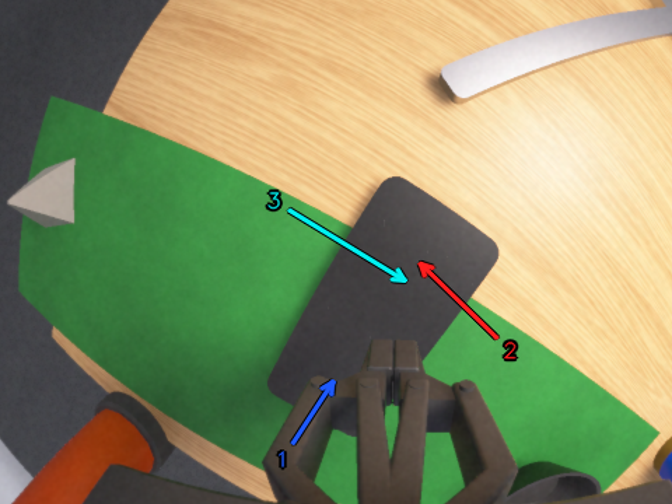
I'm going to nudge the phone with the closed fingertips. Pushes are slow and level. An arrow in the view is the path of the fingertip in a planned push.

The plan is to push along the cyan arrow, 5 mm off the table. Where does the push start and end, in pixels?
From (289, 210) to (404, 280)

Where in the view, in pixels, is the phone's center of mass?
(372, 322)

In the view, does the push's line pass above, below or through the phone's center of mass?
Above it

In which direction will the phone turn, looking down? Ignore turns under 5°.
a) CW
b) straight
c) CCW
a
